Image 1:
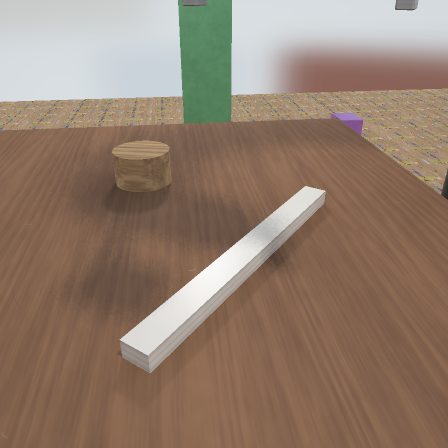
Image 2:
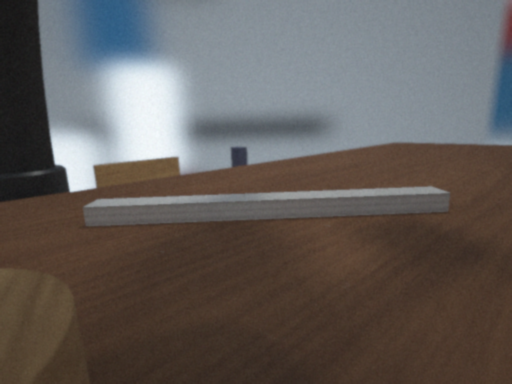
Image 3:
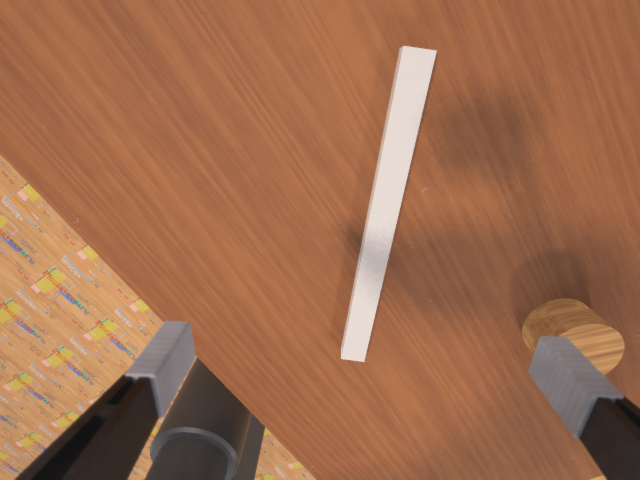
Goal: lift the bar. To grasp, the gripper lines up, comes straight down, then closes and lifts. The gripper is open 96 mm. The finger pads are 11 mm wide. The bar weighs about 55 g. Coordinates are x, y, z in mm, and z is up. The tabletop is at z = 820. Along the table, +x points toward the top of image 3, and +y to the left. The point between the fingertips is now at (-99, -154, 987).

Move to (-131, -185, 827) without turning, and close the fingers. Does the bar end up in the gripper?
Yes

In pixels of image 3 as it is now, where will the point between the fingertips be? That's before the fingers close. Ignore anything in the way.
(385, 238)

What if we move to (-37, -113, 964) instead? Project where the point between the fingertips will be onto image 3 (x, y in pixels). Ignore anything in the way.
(217, 110)

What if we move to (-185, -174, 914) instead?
(379, 382)
